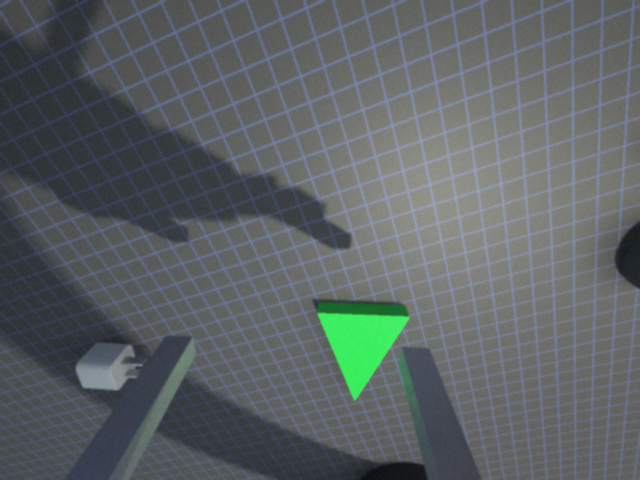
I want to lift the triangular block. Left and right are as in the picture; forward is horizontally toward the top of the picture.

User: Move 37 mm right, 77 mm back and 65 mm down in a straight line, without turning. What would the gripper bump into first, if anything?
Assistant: Nothing
